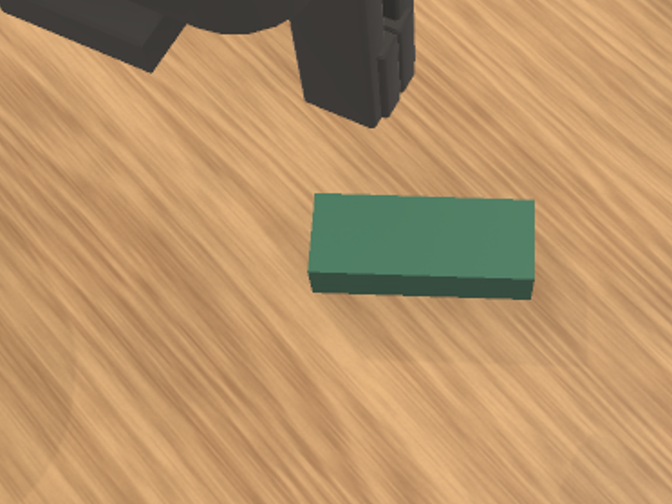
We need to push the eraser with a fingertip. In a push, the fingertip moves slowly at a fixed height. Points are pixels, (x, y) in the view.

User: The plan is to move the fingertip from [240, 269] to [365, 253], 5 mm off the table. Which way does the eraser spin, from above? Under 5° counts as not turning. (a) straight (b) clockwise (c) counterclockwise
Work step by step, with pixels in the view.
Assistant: In the view, it goes mostly right.
The center of mass is at [423, 246].
The push's line passes through the center of mass.
Pushing right, through the center of mass, slides it with almost no turn.
Answer: a
